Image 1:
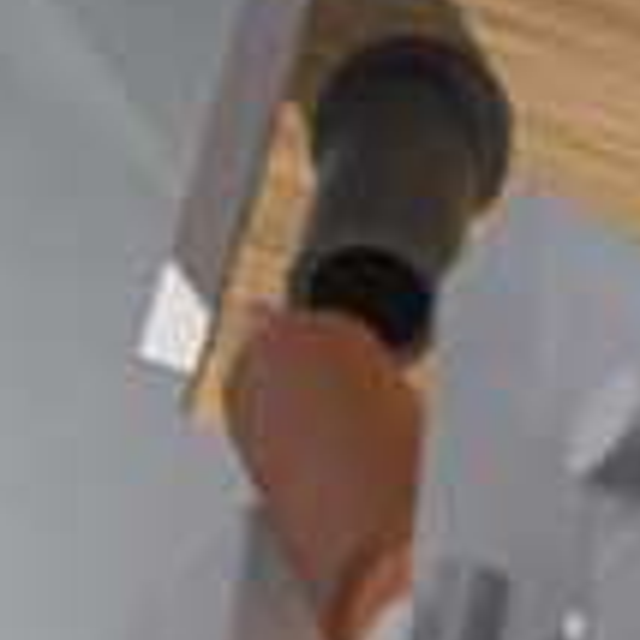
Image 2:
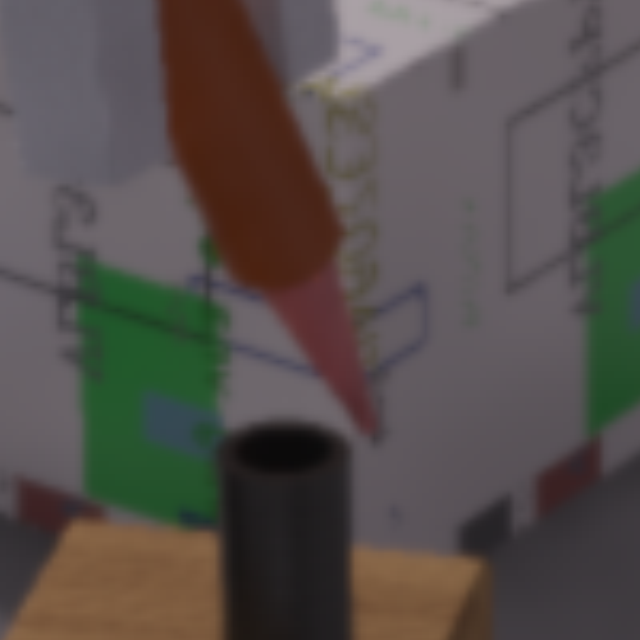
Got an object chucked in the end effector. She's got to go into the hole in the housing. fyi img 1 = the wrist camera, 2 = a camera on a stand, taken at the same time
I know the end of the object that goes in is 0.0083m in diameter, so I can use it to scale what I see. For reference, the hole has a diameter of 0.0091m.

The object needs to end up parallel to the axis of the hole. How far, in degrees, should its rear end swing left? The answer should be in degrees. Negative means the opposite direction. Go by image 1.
13
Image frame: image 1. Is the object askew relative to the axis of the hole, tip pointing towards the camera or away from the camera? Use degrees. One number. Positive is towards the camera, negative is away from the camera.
-22
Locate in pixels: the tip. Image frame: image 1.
(256,307)
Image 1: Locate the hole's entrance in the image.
(367,300)
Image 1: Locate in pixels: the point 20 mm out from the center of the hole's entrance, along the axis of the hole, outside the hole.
(325,455)
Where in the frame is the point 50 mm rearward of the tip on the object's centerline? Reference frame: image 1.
(387,527)
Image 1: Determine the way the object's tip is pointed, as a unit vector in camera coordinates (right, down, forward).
[-0.20, -0.26, 0.94]
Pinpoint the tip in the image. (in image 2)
(368,427)
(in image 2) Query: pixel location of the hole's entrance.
(283,450)
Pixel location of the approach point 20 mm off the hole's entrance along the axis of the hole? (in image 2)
(278,249)
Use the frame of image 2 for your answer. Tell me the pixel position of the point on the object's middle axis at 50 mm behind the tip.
(187,35)
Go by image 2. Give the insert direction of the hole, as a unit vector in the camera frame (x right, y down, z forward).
[0.00, 0.88, 0.47]
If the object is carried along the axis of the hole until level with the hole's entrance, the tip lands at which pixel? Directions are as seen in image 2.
(368,447)
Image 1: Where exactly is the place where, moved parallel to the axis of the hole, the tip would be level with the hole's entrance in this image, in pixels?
(261,293)
